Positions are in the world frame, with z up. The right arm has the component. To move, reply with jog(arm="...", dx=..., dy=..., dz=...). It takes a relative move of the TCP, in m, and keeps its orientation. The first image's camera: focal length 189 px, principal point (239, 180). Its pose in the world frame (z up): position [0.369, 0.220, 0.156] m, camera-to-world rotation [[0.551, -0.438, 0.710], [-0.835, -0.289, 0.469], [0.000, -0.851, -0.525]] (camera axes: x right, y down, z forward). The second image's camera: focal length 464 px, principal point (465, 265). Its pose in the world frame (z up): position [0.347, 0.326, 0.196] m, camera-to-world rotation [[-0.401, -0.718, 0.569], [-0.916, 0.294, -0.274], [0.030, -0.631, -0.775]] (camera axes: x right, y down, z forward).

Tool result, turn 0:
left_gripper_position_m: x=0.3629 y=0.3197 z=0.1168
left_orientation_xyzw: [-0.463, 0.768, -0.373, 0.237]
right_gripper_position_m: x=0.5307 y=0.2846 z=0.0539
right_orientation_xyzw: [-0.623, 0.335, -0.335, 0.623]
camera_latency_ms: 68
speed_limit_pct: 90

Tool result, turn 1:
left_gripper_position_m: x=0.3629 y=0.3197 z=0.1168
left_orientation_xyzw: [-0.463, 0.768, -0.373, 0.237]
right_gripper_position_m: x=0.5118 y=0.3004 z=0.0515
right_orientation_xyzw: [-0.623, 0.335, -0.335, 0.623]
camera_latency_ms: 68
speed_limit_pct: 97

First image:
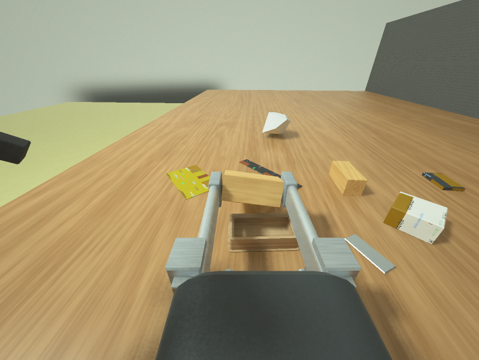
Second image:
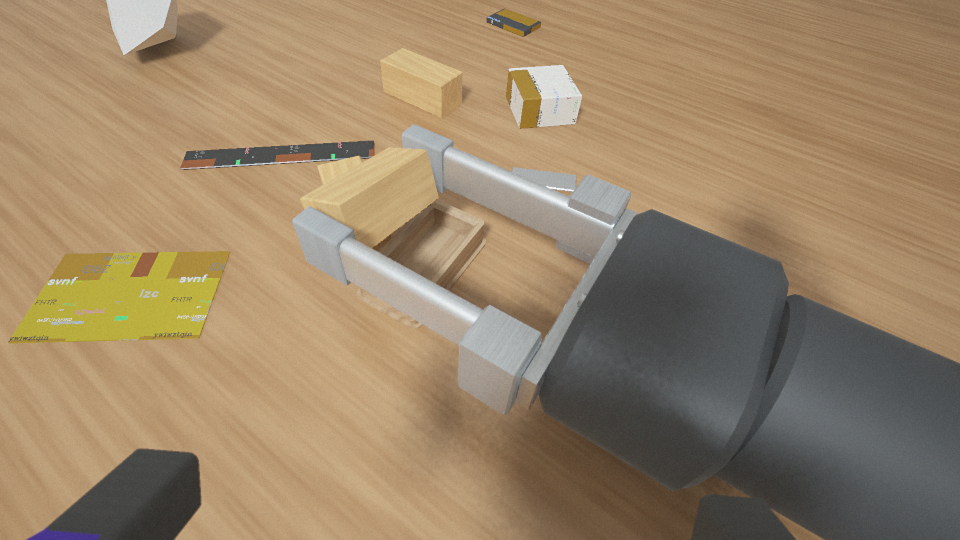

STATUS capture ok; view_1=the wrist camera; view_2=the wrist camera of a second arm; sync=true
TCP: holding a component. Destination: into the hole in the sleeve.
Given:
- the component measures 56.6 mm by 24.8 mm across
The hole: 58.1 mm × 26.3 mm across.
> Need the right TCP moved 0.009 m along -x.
jog(arm="right", dx=-0.0090, dy=0.0000, dz=0.0000)
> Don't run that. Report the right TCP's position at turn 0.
x=0.5307 y=0.2846 z=0.0539
